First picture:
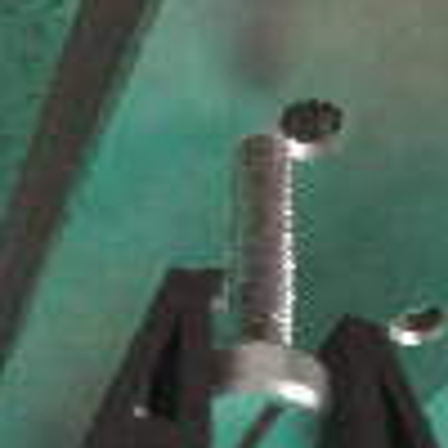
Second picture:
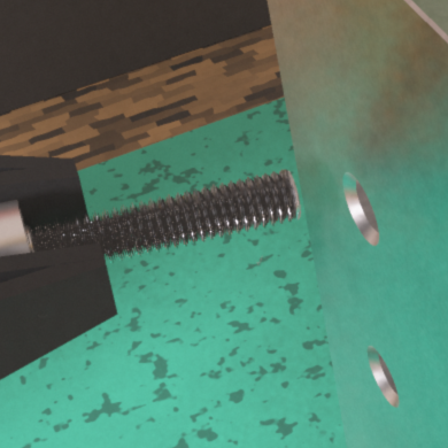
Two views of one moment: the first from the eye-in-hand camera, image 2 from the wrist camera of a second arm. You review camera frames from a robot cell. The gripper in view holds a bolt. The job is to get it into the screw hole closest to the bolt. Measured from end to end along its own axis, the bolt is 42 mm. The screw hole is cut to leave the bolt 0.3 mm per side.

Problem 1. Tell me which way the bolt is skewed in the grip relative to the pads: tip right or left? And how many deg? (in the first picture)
0 degrees

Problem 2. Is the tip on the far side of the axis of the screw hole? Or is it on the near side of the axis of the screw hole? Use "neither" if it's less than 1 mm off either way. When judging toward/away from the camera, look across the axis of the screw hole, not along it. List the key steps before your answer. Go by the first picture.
The first picture: tip at (262, 155), screw hole at (311, 129)
The second picture: tip at (293, 194), screw hole at (360, 209)
Let g be the gap along the axis, d the offset away from the first picture's camera, and s the offset to the right in the first picture
s ≈ -6.7 mm
In the first picture it looks 2.3 mm out along the axis: 0.73 g + 0.68 d + 0.02 s = 2.3
In the second picture it looks -5.7 mm across the axis (down is positive): 0.96 d + 0.27 s = -5.7
Solving: g = 7.1 mm, d = -4.1 mm
Answer: Near side

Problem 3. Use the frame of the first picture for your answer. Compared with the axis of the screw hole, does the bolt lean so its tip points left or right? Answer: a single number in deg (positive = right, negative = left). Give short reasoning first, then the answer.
Tip at (262, 155)
30 mm back along its center line: (259, 337)
If it were straight, that would be at (282, 356)
The difference has a component of 20.0 px left
At about 9.17 px/mm, that's 20.0 / 9.17 = 2.2 mm
Its tail end leans asin(2.2 / 30) = 4° that way, so its tip points right
Answer: 4

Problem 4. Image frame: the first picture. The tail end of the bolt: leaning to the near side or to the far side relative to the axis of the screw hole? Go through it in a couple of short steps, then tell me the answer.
Tip at (262, 155)
30 mm back along its center line: (259, 337)
If it were straight, that would be at (282, 356)
The difference has a component of 19.0 px to the near side
At about 4.88 px/mm, that's 19.0 / 4.88 = 3.9 mm
Its tail end leans asin(3.9 / 30) = 7° that way, so its tip points to the far side
Answer: Near side
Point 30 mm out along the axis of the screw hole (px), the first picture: (336, 315)
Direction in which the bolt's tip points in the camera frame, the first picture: [-0.02, -0.76, 0.66]
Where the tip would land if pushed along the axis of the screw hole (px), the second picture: (337, 177)
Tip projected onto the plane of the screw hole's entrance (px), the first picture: (259, 114)

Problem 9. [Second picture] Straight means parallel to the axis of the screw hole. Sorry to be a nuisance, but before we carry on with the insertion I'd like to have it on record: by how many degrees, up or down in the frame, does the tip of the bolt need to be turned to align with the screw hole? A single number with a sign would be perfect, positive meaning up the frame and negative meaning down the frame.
+8°

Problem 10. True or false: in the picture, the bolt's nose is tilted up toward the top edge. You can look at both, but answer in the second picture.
False

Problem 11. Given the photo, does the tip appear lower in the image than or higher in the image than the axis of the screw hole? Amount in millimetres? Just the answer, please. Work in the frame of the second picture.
Higher, 5.7 mm
